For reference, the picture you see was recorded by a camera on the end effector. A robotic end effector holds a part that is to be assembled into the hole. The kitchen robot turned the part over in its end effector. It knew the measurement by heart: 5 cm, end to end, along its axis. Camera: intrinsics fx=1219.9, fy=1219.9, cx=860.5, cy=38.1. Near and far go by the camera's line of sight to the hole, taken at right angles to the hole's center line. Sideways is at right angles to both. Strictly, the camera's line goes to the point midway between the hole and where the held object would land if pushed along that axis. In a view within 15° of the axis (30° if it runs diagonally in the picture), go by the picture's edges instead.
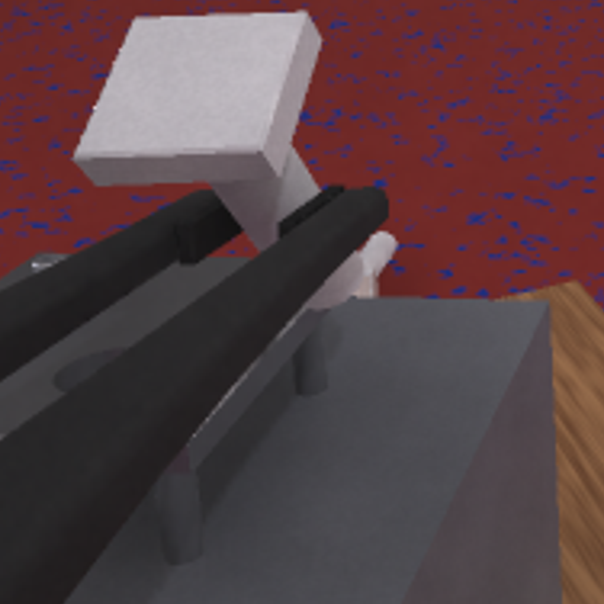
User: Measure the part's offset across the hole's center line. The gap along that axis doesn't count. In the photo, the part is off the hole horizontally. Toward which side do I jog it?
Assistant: The left side
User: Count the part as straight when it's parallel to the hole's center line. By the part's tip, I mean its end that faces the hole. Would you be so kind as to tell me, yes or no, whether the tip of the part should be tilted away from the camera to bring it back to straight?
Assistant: No
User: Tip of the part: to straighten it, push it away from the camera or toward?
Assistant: Toward
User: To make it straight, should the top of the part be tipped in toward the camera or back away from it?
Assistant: It should be tipped 30 degrees back away from the camera.
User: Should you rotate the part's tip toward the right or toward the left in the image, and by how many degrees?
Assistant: Toward the left, 17°
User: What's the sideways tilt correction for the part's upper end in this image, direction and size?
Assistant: Right, 17°
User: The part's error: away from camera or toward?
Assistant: Away from the camera.
